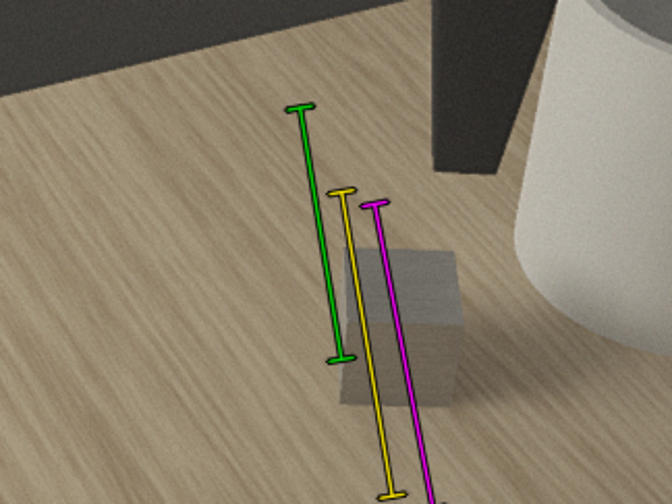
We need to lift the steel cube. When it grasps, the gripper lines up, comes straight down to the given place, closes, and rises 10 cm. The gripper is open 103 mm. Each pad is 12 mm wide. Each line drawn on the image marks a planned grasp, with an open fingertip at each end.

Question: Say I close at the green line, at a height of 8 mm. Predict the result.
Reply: A finger hits the steel cube on the way in.
